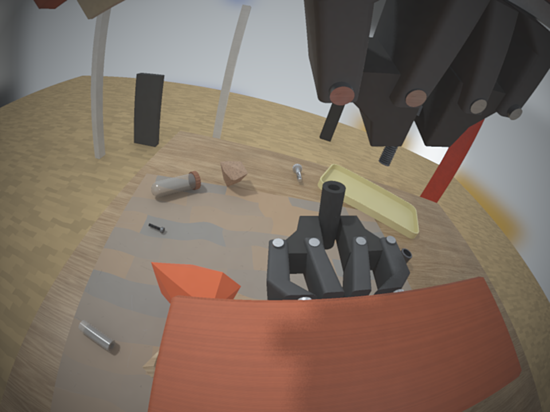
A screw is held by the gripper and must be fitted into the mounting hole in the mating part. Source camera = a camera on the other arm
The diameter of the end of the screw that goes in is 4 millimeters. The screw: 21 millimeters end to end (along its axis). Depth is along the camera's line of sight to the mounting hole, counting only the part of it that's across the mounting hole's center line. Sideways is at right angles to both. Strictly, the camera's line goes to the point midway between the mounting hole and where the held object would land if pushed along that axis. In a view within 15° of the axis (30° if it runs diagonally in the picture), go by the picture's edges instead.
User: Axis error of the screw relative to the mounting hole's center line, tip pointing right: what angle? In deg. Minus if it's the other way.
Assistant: -12

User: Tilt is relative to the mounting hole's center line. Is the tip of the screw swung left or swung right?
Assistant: It's swung left.

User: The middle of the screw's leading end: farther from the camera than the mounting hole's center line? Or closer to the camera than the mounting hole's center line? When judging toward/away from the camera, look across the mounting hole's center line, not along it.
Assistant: Closer

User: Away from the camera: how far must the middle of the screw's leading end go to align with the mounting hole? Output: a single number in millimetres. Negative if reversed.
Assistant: 24.4
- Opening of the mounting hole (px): [334, 186]
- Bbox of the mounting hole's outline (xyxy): [328, 183, 340, 189]
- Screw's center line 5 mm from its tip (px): [390, 149]
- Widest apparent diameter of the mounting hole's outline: 12 px
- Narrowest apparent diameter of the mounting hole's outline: 6 px
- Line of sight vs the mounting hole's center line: 60°
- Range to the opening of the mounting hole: 10.8 cm
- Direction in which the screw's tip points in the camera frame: [-0.22, 0.78, 0.58]
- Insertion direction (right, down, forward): [0.00, 0.81, 0.59]
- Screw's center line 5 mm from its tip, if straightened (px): [387, 148]
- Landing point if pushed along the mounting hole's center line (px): [366, 228]
